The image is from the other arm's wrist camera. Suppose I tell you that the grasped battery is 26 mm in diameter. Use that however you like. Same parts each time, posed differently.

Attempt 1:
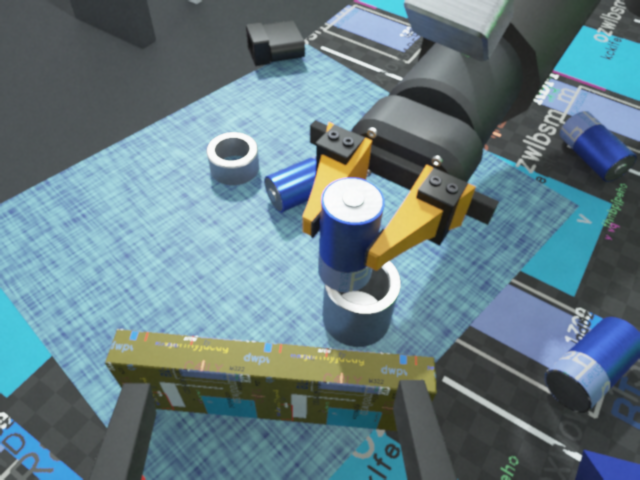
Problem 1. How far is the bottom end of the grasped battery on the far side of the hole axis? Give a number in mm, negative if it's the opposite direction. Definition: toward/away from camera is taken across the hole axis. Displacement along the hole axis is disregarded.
-9.0
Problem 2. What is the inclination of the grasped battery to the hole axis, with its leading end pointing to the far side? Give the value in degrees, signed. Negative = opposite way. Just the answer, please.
0
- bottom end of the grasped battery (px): (344, 269)
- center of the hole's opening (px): (362, 280)

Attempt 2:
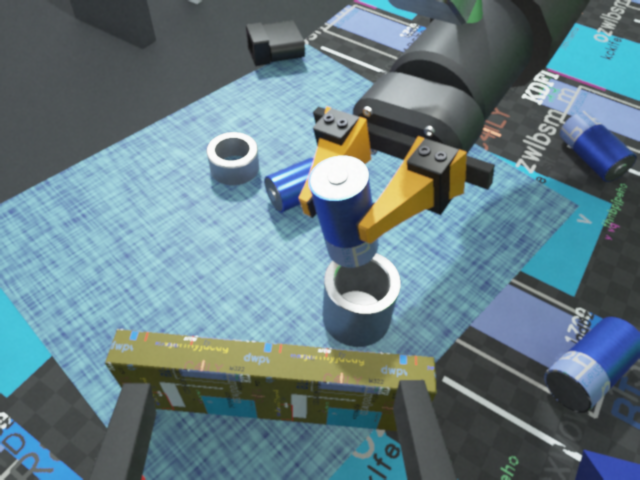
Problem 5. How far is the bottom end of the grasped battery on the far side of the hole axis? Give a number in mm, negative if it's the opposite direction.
6.2
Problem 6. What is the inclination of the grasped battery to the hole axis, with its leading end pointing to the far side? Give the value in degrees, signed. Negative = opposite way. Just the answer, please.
2
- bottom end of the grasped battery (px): (352, 246)
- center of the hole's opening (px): (362, 280)

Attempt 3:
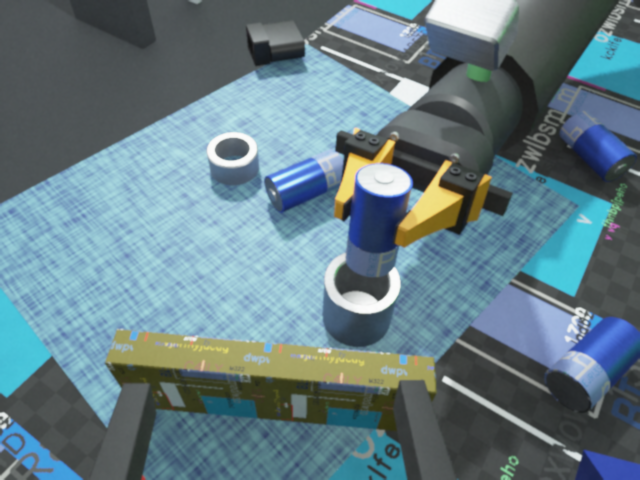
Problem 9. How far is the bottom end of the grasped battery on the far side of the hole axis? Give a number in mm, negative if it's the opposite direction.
5.8
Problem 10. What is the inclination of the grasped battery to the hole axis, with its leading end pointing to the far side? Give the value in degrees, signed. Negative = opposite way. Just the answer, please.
-11
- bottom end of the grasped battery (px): (370, 259)
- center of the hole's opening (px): (362, 280)
